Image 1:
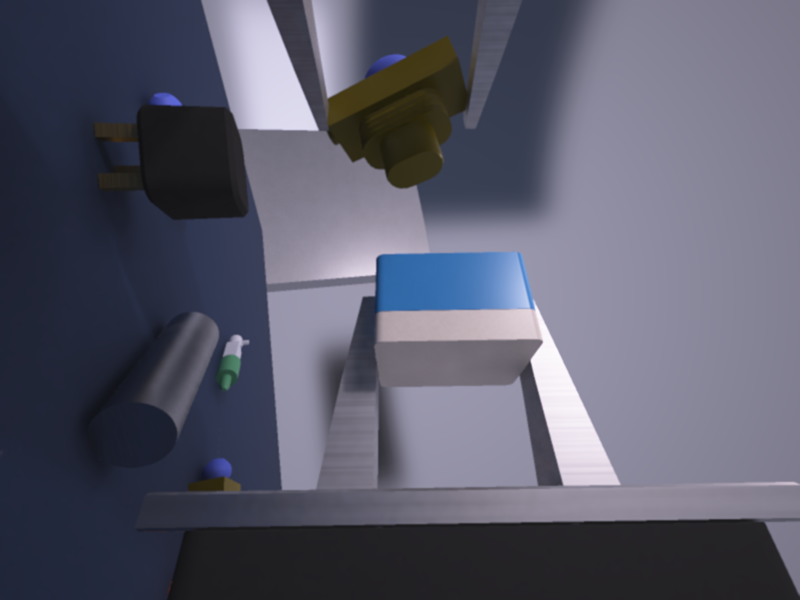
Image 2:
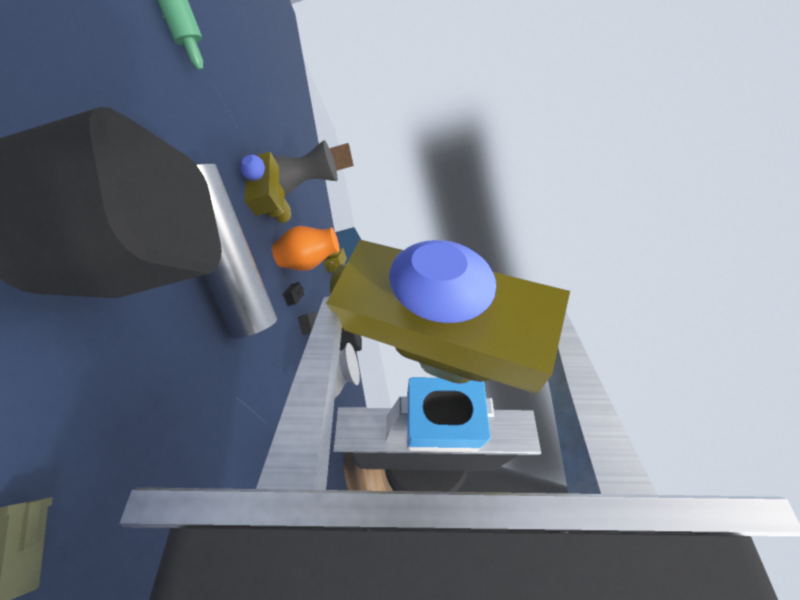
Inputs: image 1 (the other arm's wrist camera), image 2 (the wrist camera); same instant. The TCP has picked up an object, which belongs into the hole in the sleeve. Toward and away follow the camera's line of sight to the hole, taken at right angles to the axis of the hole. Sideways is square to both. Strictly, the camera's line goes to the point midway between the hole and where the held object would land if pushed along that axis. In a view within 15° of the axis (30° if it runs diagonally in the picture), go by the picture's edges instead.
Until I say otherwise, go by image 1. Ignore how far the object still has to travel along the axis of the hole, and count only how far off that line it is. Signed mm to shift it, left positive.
-6.3 mm
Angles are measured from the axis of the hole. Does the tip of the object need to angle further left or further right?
Further left
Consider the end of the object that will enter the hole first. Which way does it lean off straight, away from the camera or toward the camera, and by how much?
Away from the camera, 5°
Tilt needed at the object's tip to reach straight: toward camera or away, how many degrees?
Toward, 5°
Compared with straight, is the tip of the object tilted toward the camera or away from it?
The tip is tilted 5° away from the camera.
